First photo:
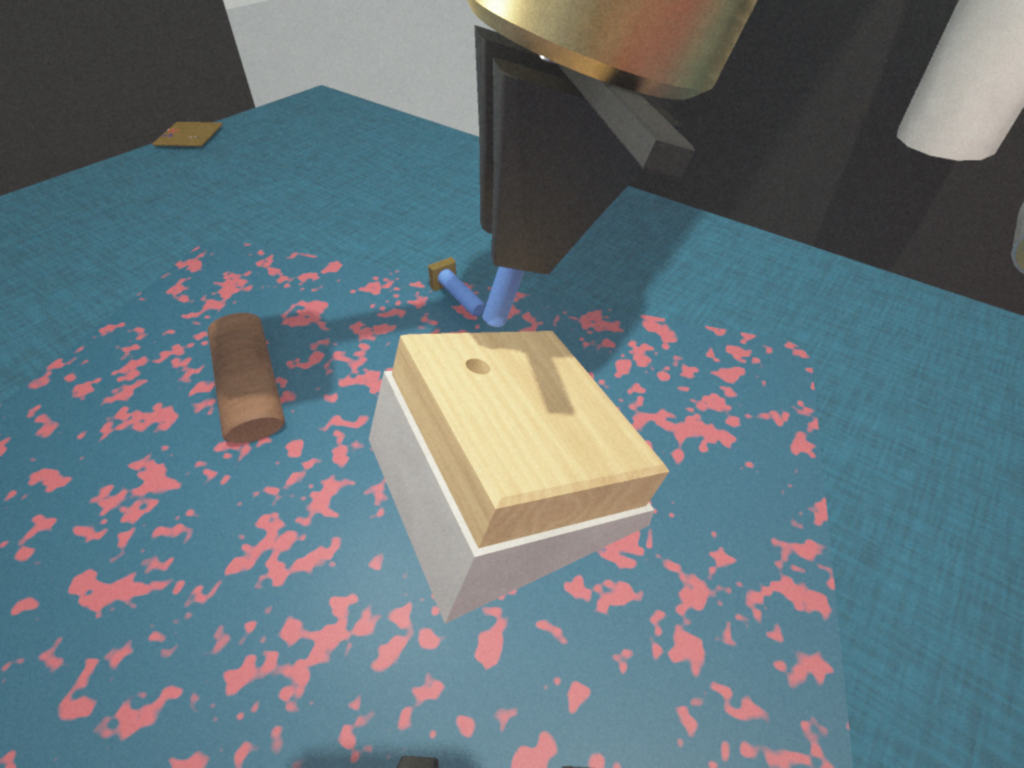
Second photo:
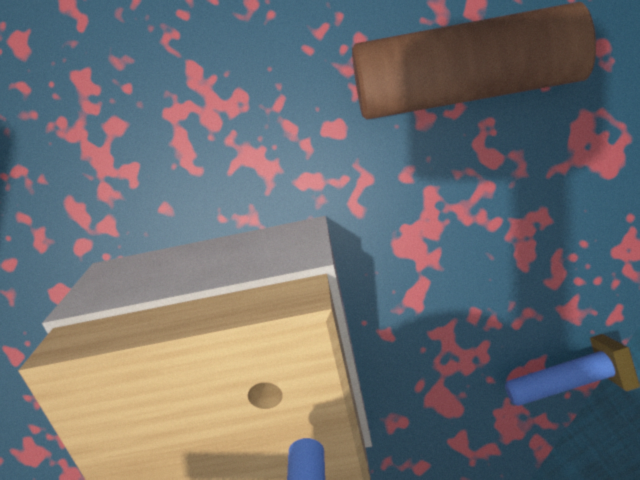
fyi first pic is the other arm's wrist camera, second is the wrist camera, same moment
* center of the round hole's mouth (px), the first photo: (478, 366)
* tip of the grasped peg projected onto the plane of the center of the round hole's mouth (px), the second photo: (305, 408)
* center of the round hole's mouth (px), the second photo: (265, 395)
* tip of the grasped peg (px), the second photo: (306, 447)
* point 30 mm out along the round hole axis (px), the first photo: (504, 288)
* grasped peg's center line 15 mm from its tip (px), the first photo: (506, 283)
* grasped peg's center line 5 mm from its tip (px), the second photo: (306, 466)
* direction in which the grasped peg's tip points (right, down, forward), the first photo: [-0.30, 0.75, 0.59]

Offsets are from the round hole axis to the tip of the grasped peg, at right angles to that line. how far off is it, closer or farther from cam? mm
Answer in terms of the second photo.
farther, 4 mm

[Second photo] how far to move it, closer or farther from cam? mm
closer, 4 mm
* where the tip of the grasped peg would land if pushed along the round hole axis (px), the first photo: (483, 349)
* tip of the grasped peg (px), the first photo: (493, 321)
